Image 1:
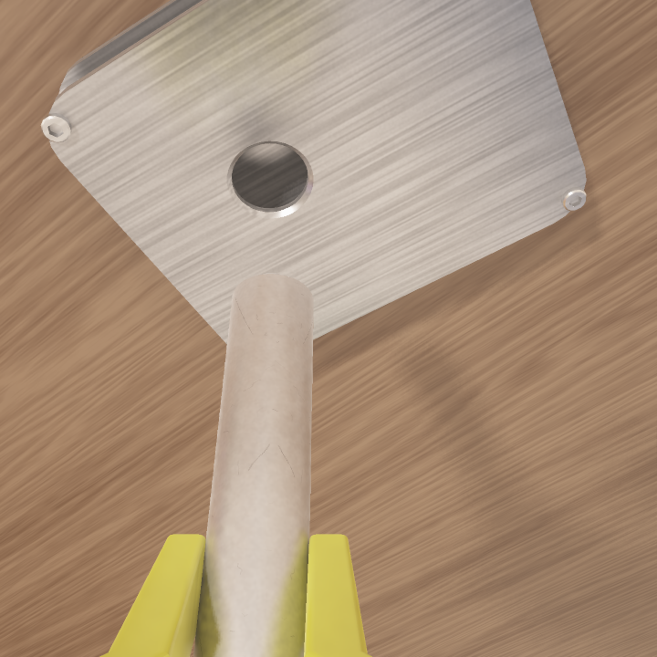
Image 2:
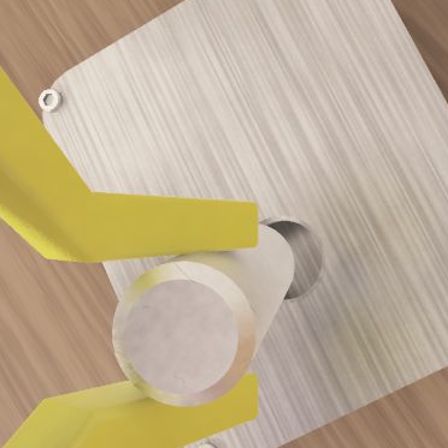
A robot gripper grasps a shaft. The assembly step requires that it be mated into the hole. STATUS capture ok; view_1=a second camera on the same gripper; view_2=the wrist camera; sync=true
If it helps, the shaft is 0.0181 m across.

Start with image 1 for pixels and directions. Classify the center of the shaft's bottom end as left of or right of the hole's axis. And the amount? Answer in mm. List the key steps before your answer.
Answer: Tip at (273, 294), hole at (270, 181)
Gap along the axis ≈ 41.9 mm
Pushed straight in, it lands at (264, 198)
Its miss has a component of 7.2 px left
Scale that way ≈ 3.75 px/mm
Offset = 7.2 / 3.75 = 1.9 mm
Final answer: 1.9 mm left

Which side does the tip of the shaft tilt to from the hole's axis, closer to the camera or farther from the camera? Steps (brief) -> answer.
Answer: Tip at (273, 294)
50 mm back along its center line: (260, 503)
If it were straight, that would be at (289, 472)
The difference has a component of 33.7 px farther from the camera
At about 3.46 px/mm, that's 33.7 / 3.46 = 9.7 mm
Its rear end leans asin(9.7 / 50) = 11° that way, so its tip points closer to the camera
Final answer: Closer

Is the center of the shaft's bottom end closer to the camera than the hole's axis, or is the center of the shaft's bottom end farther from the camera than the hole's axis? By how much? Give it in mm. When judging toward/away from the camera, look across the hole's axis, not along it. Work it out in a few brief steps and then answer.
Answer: Image 1: tip at (273, 294), hole at (270, 181)
Image 2: tip at (252, 265), hole at (282, 259)
Let g be the gap along the axis, d the offset away from image 1's camera, and s the offset to the right in image 1
s ≈ -1.9 mm
In image 1 it looks 24.8 mm out along the axis: 0.49 g + 0.87 d + 0.01 s = 24.8
In image 2 it looks 6.2 mm out along the axis: 0.27 g - 0.96 d + 0.07 s = 6.2
Solving: g = 41.6 mm, d = 5.1 mm
Final answer: 5.1 mm farther

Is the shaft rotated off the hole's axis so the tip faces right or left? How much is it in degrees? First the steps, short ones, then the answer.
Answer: Tip at (273, 294)
50 mm back along its center line: (260, 503)
If it were straight, that would be at (289, 472)
The difference has a component of 33.0 px left
At about 5.67 px/mm, that's 33.0 / 5.67 = 5.8 mm
Its rear end leans asin(5.8 / 50) = 7° that way, so its tip points right
Final answer: 7 degrees right

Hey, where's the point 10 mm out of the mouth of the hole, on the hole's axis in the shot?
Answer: (272, 200)

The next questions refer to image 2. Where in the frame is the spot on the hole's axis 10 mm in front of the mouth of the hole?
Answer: (271, 259)

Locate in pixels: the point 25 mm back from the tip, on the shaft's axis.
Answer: (238, 279)

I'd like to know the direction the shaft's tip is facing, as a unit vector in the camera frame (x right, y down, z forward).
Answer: [0.09, 0.00, 1.00]

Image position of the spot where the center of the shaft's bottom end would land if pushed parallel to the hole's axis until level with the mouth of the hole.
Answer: (301, 267)
